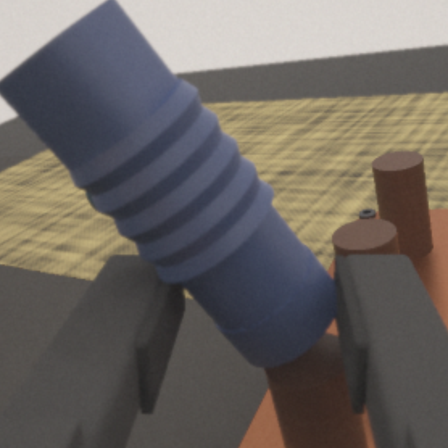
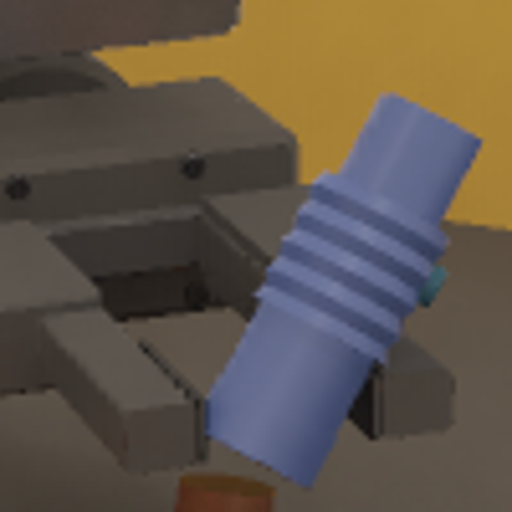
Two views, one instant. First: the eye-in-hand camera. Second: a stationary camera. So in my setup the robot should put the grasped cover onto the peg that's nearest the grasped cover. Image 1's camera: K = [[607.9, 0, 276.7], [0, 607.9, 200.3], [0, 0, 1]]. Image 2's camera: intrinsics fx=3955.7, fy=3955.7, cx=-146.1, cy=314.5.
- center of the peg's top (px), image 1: (306, 358)
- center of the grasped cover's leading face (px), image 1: (291, 320)
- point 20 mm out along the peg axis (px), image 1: (286, 265)
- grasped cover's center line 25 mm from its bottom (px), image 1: (210, 224)
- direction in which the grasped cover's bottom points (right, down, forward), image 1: [0.56, 0.74, 0.38]
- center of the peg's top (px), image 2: (227, 484)
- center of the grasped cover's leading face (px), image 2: (250, 458)
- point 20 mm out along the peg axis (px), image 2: (242, 366)
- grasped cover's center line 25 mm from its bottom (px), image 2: (321, 324)
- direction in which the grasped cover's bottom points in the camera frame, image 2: [-0.47, 0.88, 0.01]
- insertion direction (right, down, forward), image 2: [-0.11, 0.98, 0.17]
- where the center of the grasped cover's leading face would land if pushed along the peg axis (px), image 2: (246, 491)
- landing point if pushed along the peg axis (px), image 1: (296, 344)

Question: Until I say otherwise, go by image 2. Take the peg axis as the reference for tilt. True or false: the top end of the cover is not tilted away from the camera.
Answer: False

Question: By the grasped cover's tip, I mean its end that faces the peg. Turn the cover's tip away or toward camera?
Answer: away

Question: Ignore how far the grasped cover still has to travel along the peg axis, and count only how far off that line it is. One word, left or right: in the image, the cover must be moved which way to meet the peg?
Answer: left

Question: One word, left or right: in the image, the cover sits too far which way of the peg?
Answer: right

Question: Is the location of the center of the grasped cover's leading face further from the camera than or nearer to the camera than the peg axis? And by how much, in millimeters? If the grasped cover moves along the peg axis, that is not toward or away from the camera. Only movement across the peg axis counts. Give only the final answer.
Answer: 3.8 mm nearer

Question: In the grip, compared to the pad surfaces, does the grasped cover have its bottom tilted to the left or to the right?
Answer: left

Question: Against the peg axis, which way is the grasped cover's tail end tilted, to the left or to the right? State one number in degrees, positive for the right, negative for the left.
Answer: 21

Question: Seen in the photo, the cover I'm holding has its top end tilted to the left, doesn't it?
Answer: No

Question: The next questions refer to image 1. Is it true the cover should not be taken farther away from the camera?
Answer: Yes
